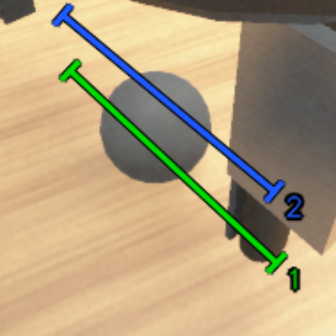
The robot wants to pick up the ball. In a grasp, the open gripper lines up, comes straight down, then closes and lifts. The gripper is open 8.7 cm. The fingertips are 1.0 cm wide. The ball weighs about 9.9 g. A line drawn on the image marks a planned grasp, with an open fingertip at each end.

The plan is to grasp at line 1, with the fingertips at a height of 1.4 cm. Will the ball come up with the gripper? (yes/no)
yes
